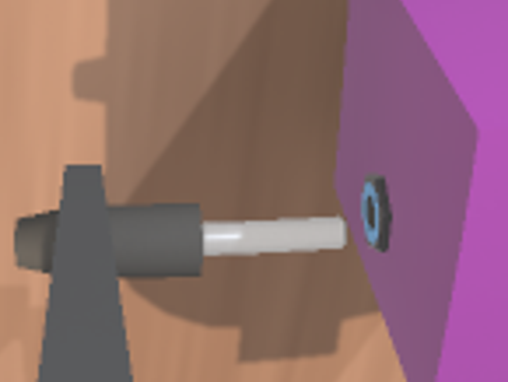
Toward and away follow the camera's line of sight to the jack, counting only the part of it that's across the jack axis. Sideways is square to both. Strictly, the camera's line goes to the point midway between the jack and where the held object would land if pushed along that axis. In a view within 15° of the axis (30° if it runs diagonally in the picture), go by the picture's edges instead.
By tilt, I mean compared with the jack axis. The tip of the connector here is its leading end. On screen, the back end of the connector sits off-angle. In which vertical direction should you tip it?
Down

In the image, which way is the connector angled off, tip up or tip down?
Tip down

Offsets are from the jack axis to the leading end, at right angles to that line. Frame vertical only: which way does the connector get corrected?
Toward the top
